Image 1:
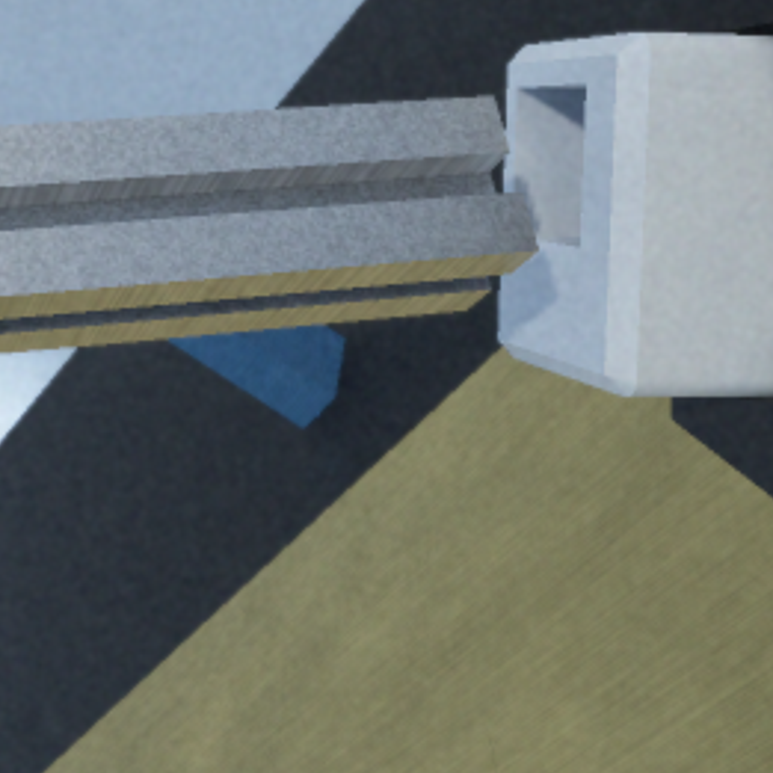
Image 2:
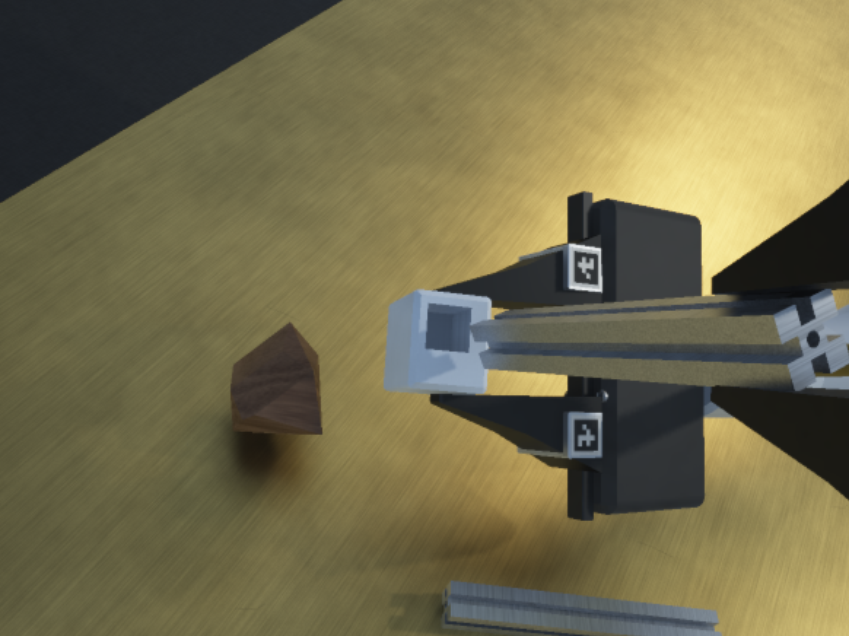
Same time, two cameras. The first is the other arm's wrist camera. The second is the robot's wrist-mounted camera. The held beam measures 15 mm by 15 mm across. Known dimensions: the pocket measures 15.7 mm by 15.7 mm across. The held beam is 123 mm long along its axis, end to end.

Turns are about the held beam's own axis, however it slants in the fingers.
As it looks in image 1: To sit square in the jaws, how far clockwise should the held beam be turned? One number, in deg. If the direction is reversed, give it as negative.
+21
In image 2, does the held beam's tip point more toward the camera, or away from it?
away
